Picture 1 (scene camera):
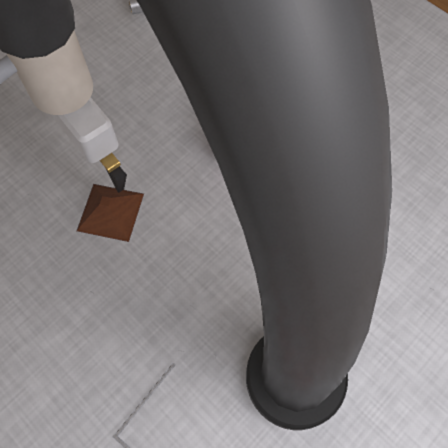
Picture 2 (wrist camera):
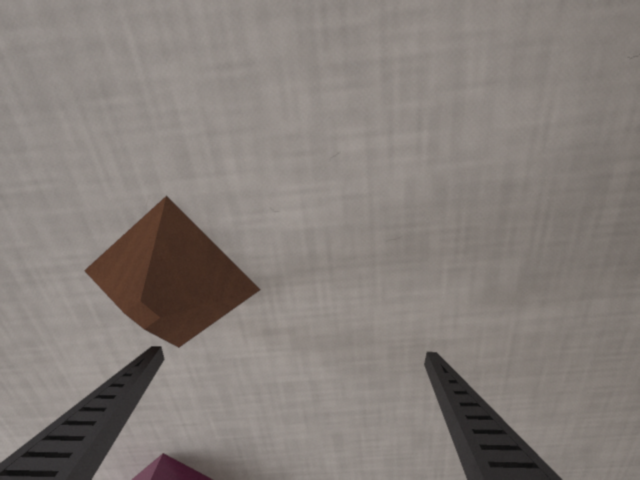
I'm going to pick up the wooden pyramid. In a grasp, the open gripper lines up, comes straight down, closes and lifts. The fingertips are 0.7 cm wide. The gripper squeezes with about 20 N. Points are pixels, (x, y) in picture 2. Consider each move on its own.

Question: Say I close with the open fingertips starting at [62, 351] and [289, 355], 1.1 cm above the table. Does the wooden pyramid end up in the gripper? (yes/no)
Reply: no

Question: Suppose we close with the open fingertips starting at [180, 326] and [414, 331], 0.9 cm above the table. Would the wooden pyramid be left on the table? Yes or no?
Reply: Yes
